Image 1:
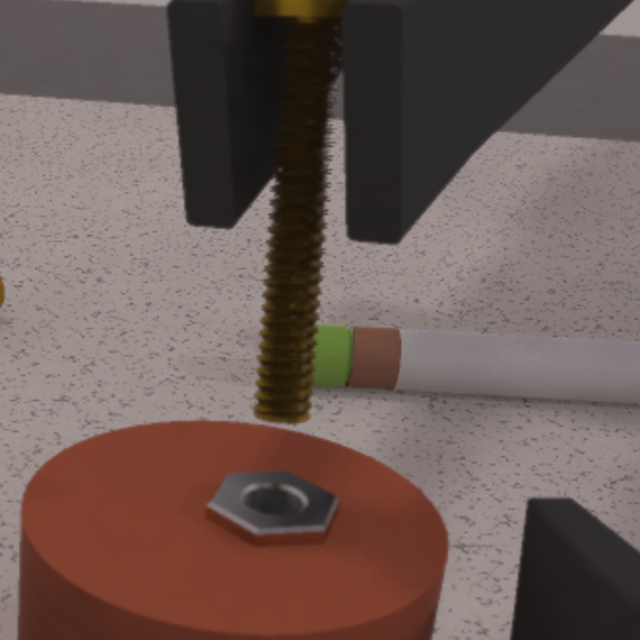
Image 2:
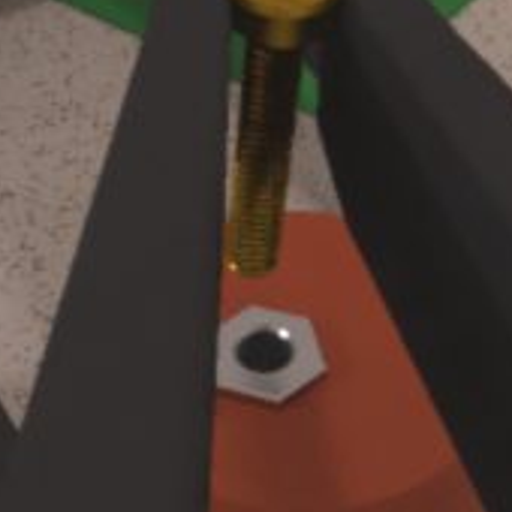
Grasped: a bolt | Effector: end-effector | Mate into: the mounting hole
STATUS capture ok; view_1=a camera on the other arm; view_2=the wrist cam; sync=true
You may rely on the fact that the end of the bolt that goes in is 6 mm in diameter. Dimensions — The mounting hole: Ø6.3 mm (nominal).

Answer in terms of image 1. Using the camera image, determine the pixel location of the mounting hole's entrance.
(273, 498)
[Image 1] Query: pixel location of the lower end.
(281, 417)
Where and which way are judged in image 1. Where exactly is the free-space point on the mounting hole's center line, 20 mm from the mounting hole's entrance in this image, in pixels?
(295, 322)
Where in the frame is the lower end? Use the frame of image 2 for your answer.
(252, 257)
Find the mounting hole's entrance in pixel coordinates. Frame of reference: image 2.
(264, 349)
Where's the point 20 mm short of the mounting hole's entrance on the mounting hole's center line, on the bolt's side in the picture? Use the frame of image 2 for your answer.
(257, 213)
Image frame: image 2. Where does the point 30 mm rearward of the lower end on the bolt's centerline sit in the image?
(272, 66)
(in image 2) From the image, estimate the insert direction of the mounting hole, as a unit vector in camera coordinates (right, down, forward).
[0.09, 0.86, 0.51]
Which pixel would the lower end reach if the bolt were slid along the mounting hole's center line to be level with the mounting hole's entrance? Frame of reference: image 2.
(255, 330)
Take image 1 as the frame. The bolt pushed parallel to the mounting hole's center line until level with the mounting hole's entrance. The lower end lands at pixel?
(270, 512)
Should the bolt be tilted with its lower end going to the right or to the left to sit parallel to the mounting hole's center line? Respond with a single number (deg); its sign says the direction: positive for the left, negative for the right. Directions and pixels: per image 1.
2
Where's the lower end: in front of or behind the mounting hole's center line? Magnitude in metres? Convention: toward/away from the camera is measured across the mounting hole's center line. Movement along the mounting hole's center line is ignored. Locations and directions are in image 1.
In front, 0.003 m
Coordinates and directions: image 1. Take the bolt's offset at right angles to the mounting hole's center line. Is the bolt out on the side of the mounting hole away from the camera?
No
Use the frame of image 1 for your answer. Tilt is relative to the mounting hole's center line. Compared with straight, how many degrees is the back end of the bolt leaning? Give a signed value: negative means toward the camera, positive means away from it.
+11°
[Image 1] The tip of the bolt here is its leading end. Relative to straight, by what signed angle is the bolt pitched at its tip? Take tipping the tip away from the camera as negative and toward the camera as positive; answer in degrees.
+11°
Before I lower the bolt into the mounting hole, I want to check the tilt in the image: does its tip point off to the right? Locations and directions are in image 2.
No
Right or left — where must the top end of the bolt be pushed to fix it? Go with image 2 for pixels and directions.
It must be pushed to the left.
